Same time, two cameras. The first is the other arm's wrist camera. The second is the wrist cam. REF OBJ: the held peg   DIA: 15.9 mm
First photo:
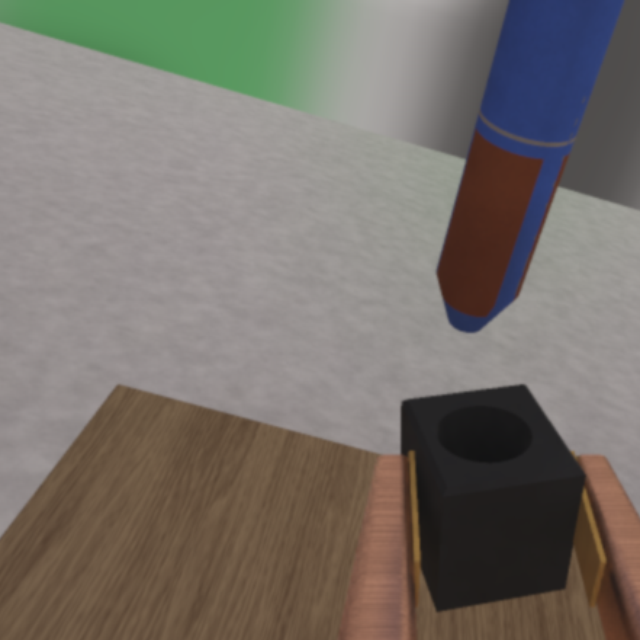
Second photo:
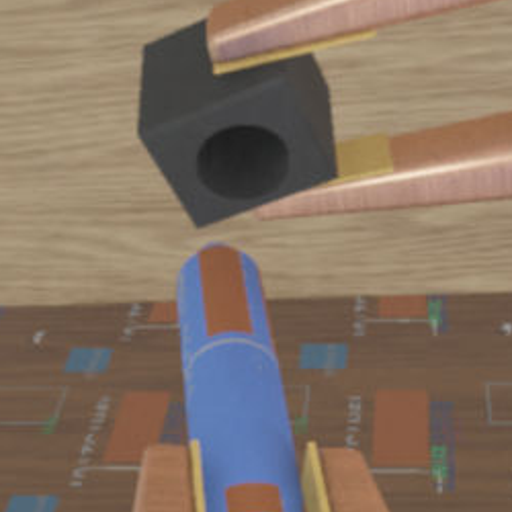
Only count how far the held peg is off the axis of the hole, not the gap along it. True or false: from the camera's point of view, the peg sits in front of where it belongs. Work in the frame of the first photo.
False
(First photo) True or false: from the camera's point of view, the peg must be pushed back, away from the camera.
False
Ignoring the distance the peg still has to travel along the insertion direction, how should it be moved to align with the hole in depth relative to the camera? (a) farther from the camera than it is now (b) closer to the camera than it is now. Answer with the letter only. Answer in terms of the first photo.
b
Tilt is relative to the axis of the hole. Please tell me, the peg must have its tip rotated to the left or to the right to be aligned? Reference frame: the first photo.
To the right.
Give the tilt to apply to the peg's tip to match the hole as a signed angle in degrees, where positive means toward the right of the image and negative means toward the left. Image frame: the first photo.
+12°
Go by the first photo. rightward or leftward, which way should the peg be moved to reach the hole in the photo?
rightward
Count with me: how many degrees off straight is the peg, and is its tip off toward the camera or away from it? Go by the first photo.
5 degrees, away from the camera.
